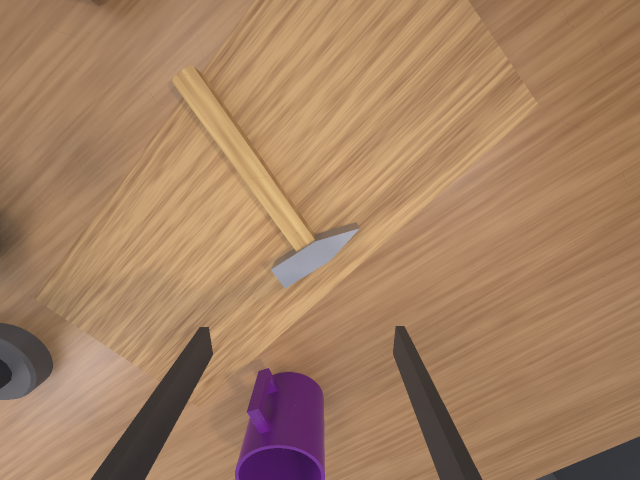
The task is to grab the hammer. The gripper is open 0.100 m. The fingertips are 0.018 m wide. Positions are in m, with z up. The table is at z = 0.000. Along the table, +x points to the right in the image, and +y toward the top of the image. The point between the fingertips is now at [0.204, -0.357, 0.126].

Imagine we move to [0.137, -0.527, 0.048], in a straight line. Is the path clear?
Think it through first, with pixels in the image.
Path of the gripper's tip: [302, 339] to [246, 427]
Height above the table: 0.126 m to 0.048 m
After 0.169 m, a finger hits the mug at [301, 450].
Answer: No
